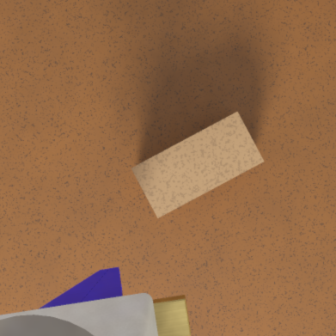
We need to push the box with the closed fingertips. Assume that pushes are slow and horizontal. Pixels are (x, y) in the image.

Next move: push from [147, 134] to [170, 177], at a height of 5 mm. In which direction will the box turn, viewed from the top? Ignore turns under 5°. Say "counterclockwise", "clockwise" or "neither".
counterclockwise
